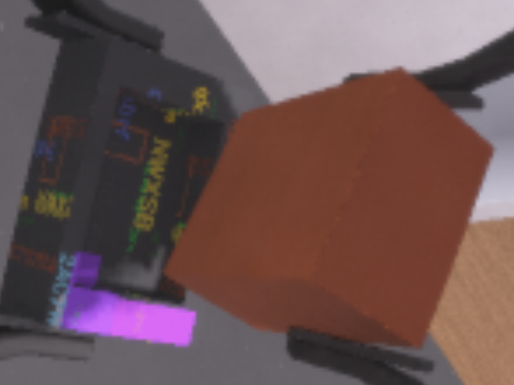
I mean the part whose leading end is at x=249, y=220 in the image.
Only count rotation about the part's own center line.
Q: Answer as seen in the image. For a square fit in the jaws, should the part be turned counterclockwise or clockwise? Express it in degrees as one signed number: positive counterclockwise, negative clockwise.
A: 18
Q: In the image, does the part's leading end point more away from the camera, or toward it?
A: Away
